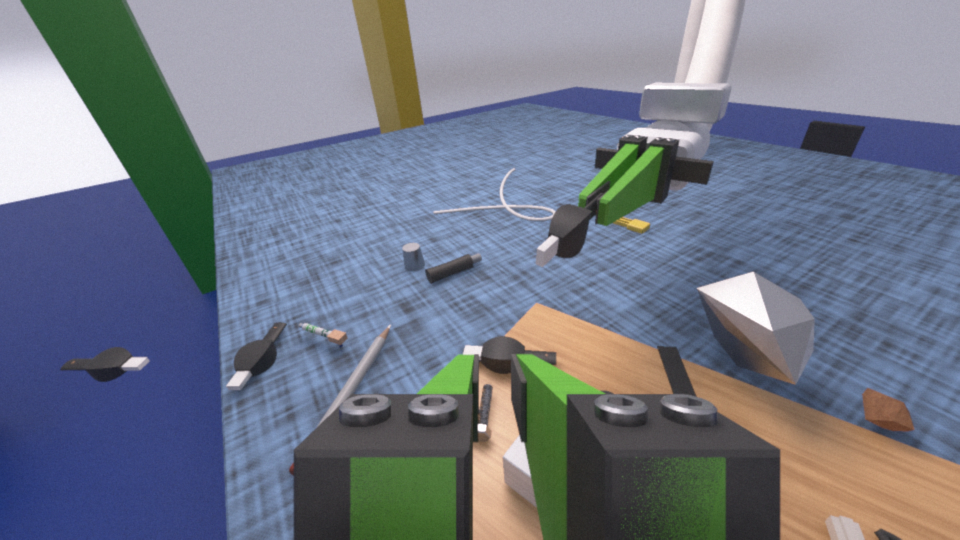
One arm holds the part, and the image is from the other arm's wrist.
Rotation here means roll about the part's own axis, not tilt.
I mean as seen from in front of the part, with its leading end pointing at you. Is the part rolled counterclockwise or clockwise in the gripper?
Clockwise

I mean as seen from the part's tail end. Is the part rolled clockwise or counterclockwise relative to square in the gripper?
Counterclockwise
